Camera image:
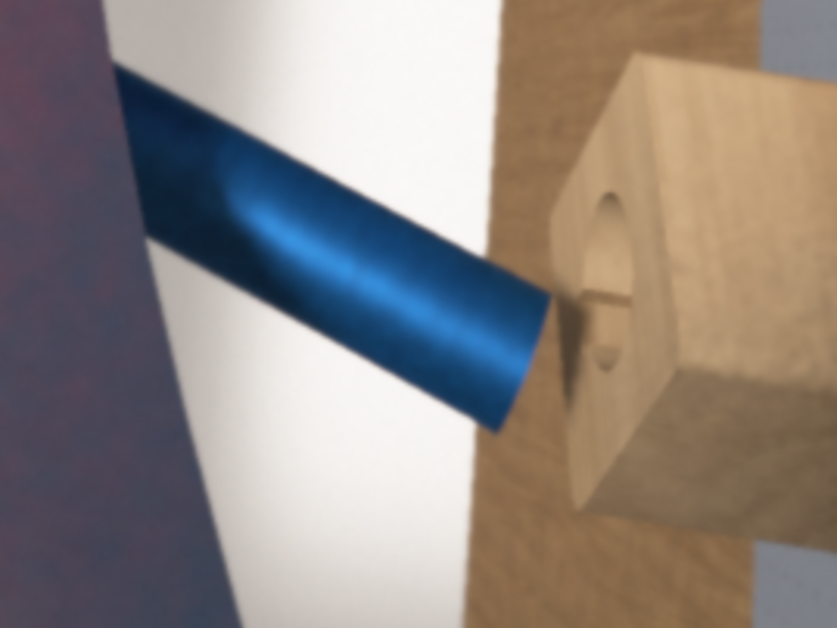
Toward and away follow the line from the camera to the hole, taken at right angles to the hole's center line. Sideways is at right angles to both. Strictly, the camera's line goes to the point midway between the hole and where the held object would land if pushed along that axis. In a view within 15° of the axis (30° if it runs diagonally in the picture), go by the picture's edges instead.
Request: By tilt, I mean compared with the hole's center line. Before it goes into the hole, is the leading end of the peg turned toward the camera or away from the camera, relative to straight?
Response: toward

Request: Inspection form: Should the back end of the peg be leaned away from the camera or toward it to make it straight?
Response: The back end should be leaned 10° toward the camera.

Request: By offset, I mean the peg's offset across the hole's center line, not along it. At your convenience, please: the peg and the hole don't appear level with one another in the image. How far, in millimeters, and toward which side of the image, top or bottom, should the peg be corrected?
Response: Toward the top, 4.2 mm

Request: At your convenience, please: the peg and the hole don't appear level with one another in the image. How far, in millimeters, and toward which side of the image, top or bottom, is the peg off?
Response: Toward the bottom, 4.2 mm

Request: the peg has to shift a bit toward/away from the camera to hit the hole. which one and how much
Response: toward, 2.0 mm

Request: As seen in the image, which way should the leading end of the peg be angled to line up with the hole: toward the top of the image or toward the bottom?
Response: top

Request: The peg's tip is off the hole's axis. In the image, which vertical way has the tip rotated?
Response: Down

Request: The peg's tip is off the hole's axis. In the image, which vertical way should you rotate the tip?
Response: Up
